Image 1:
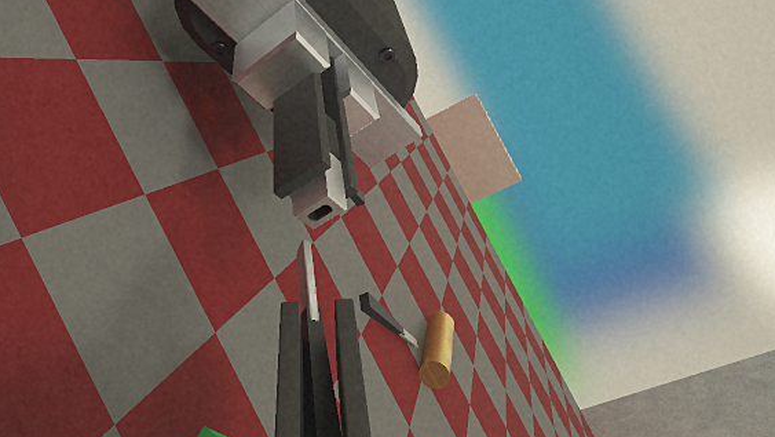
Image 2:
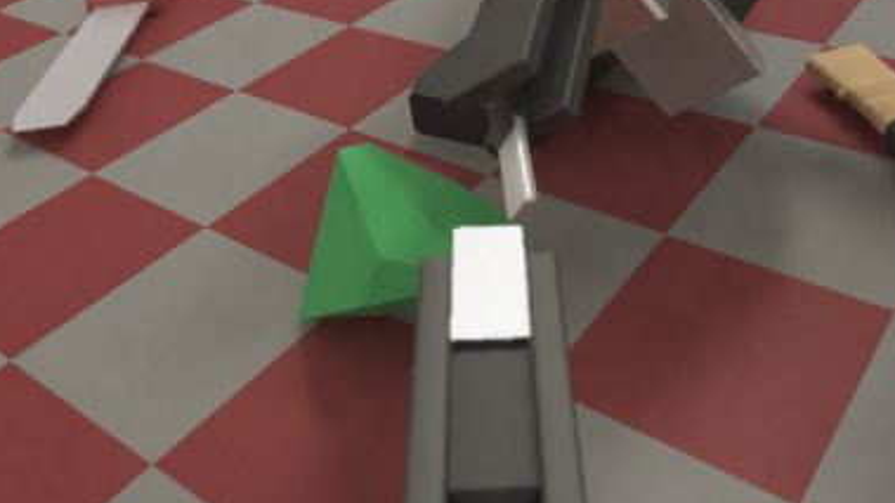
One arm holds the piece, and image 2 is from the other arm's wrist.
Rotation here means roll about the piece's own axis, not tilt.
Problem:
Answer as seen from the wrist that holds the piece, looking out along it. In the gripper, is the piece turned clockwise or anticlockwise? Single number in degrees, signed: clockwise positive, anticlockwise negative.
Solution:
20

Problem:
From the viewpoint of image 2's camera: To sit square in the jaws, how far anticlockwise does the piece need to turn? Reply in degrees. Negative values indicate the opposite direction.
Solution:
-20
